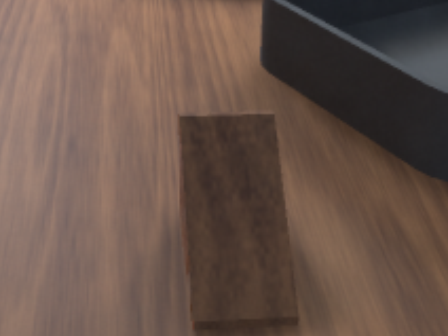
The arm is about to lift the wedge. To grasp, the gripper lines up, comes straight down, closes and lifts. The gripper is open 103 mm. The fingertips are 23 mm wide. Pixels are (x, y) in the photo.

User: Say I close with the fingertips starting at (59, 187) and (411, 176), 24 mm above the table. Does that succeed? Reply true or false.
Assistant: true
